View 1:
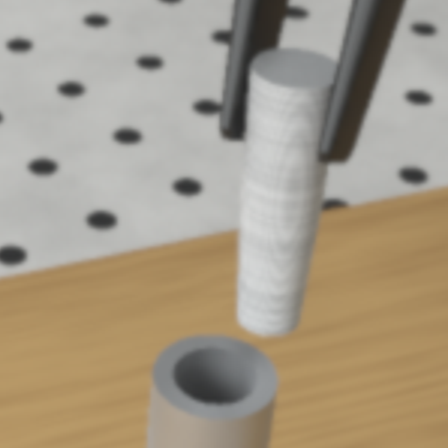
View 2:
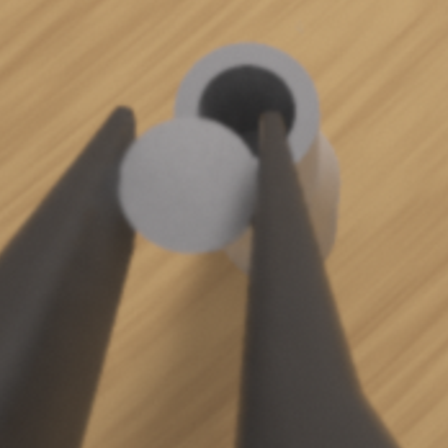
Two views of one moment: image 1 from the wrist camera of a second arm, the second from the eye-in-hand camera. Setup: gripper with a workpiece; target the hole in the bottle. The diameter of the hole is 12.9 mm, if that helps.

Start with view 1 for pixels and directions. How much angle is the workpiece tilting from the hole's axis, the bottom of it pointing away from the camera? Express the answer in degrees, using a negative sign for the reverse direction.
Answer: -6
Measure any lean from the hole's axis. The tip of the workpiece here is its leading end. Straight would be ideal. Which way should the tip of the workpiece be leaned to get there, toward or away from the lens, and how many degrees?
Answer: Away from the lens, 6°
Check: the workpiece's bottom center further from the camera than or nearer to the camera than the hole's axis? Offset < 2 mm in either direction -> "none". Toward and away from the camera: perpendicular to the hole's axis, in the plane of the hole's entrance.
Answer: further
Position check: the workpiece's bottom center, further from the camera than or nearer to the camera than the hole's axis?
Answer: further
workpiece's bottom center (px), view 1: [268, 317]
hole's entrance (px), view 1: [215, 375]
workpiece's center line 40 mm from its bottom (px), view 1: [294, 89]
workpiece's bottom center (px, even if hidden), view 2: [212, 207]
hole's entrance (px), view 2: [246, 111]
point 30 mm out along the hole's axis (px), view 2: [231, 52]
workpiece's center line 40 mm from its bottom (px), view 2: [191, 187]
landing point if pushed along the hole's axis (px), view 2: [214, 210]
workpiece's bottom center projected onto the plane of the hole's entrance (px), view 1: [266, 330]
